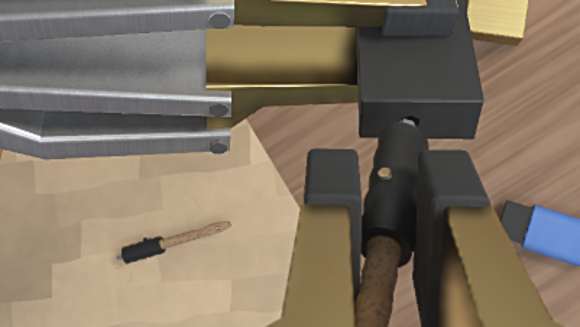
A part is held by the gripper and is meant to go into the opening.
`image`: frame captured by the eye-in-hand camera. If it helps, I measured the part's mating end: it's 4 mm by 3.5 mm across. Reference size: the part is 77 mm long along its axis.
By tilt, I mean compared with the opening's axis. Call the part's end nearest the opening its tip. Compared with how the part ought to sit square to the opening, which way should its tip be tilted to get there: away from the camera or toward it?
Toward it
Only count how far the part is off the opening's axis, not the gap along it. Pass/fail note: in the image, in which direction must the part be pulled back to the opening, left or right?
Right
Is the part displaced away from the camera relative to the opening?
No
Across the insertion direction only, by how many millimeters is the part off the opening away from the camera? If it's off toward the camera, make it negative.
-12.3 mm
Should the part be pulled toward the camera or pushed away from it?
pushed
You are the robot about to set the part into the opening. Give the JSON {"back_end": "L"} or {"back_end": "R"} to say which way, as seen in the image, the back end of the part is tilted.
{"back_end": "L"}
